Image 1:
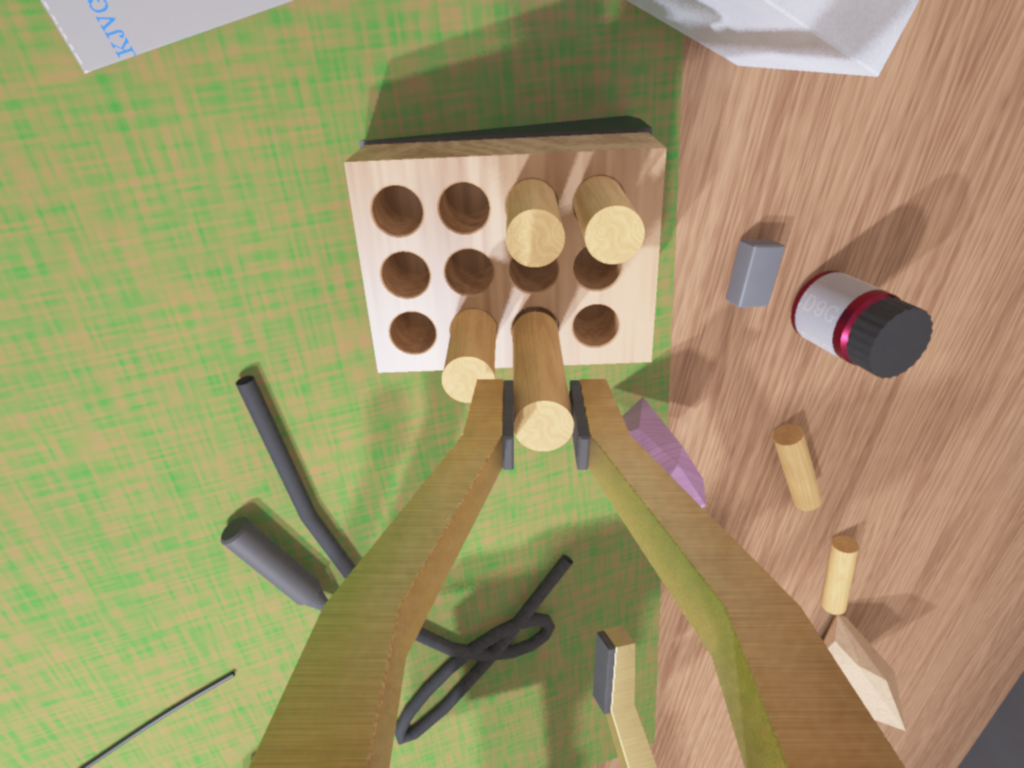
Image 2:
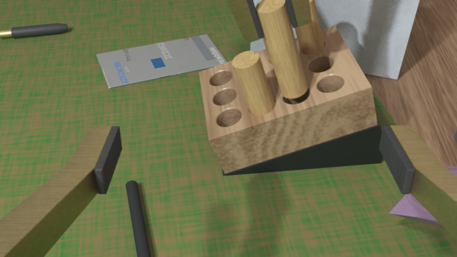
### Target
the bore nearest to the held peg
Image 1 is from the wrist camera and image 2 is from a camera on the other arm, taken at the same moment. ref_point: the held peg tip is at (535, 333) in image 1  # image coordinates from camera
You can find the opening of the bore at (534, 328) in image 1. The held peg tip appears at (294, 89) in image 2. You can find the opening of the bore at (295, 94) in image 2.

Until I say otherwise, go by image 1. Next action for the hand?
It's lined up and straight, so push it straight in.
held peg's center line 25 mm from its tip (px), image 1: (538, 372)
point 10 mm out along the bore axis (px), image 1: (536, 342)
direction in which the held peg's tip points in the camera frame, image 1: [-0.01, -0.49, 0.87]
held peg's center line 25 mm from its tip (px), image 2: (283, 51)
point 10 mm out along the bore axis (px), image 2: (291, 80)
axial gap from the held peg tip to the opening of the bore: 4 mm
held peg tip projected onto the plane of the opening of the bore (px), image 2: (295, 94)
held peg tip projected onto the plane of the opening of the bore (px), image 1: (534, 328)
